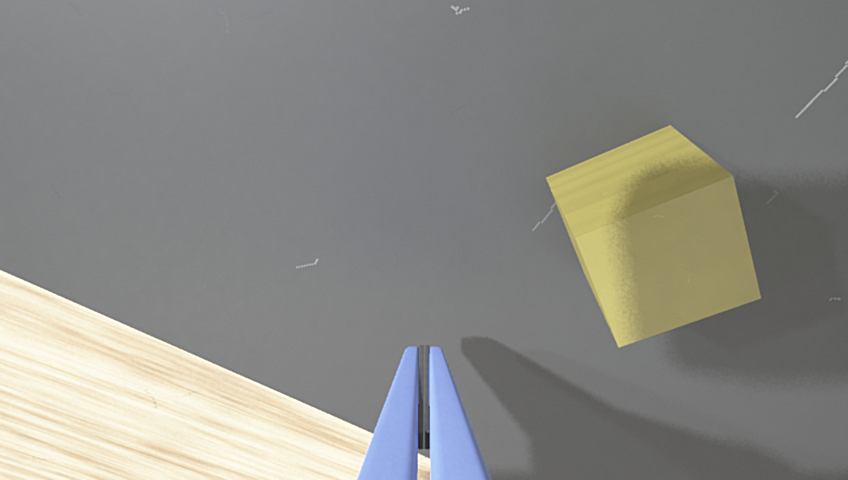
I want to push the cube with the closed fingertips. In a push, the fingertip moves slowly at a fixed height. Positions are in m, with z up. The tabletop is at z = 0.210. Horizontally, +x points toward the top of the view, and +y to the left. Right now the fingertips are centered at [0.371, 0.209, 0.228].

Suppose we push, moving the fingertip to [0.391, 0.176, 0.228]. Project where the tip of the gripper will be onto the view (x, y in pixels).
[603, 269]

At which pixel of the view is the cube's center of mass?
[645, 233]

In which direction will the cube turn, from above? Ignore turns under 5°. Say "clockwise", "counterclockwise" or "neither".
neither
